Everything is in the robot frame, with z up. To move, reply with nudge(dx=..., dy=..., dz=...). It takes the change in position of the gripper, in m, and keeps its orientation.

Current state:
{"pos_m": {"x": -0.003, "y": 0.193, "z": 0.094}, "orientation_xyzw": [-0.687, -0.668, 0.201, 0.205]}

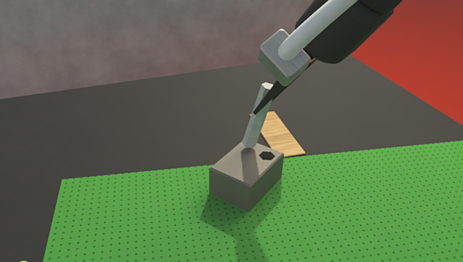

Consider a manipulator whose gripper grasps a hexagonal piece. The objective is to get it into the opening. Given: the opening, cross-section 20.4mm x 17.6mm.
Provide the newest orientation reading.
[-0.687, -0.668, 0.201, 0.205]
